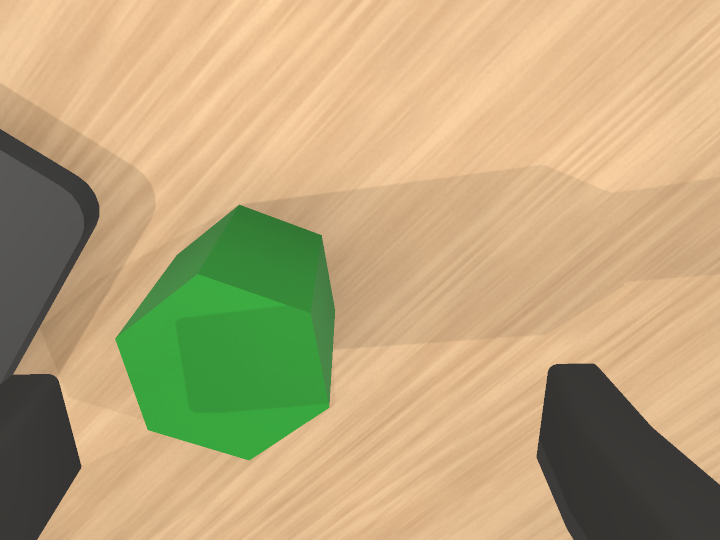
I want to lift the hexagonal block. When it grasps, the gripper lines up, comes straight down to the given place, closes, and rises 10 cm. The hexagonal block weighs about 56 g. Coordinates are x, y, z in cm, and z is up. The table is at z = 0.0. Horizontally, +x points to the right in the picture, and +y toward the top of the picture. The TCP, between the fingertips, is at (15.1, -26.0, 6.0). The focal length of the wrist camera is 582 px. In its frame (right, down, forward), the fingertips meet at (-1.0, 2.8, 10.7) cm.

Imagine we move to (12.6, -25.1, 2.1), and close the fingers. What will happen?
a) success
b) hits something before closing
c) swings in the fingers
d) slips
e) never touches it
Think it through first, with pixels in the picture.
Open fingertips: (25, 290) and (390, 283)
Their height above the table: 2.1 cm
Way in: clear.
The fingers overlap it by 2.4 cm from their tips.
Width at the pads: 4.1 cm
Once gripped, the pads press on it head-on.
Weight: about 56 g
Center of mass: (243, 322), 1.0 cm horizontally from the middle of where it's gripped
The pads can hold that.
Answer: a
